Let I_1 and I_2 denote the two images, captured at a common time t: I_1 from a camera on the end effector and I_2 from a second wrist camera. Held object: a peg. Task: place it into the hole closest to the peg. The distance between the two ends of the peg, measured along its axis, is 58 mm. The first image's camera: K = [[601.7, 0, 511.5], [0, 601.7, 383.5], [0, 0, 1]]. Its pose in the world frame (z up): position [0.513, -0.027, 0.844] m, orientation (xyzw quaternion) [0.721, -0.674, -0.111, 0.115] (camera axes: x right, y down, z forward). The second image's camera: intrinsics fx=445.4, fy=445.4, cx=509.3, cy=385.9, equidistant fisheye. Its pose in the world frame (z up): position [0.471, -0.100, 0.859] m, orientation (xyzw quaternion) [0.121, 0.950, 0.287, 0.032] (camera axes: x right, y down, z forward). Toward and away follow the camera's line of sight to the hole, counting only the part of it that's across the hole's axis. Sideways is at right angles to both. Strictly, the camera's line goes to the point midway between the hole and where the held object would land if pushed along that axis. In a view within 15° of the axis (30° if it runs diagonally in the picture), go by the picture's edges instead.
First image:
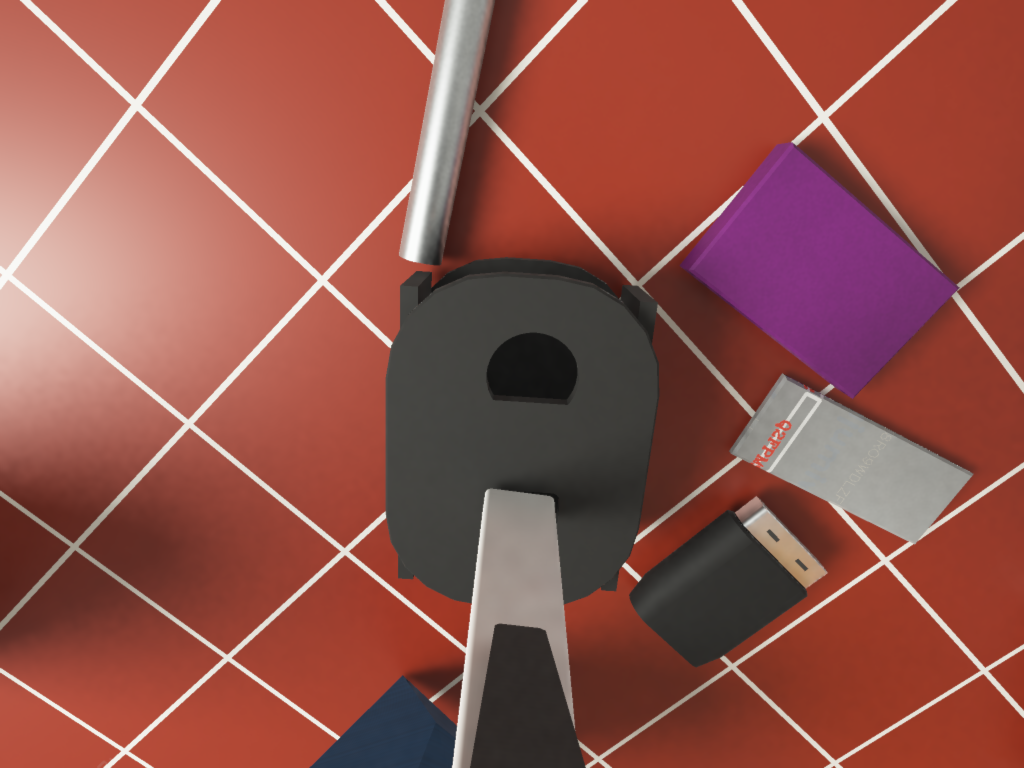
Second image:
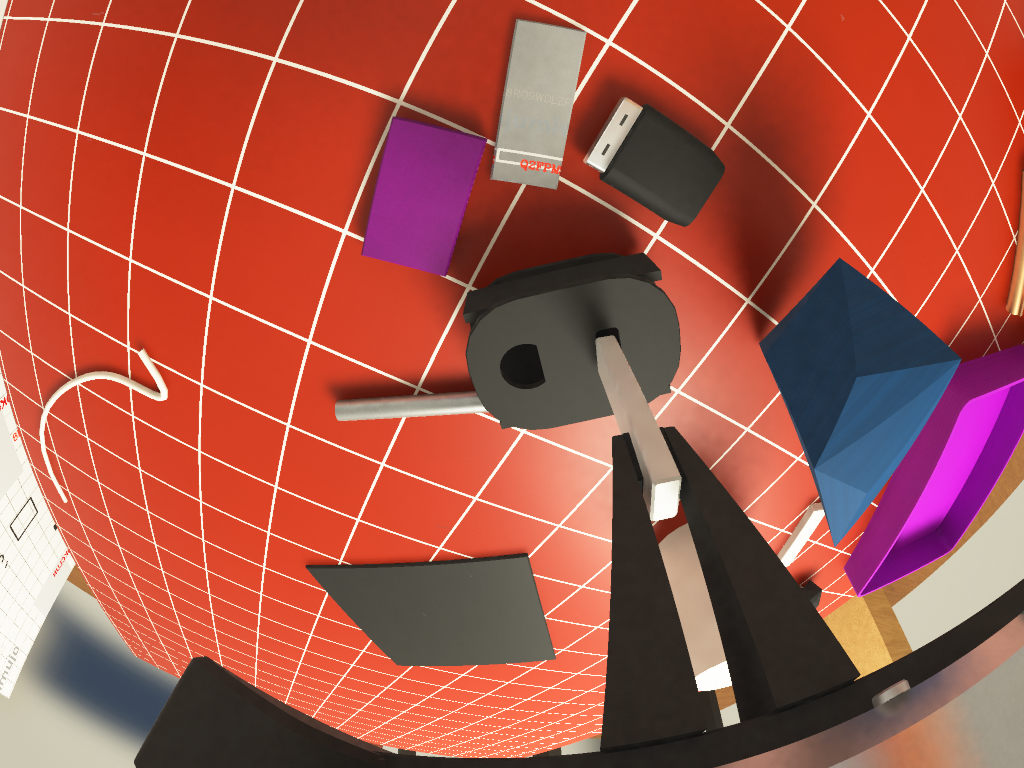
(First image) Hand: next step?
Roll the peg 4° anticlockwise, as seen from its rear end. Shift the peg 0.7 mm to the right and 1.5 mm further from the camera. Then guide it straight in.
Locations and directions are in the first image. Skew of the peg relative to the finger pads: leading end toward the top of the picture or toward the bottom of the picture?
Up
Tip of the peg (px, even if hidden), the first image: (518, 504)
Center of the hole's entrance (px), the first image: (522, 508)
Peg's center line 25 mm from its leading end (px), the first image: (516, 597)
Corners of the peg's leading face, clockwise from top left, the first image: (489, 489), (551, 497), (547, 520), (485, 512)
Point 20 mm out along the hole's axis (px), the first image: (523, 575)
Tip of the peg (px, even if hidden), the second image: (606, 354)
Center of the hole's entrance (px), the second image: (609, 348)
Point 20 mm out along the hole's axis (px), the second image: (624, 386)
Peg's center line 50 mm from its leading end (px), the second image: (655, 474)
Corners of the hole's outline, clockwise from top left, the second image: (594, 331), (618, 326), (623, 365), (601, 370)
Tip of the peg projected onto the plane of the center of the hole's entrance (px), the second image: (605, 352)
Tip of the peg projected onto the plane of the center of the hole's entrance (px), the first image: (518, 501)
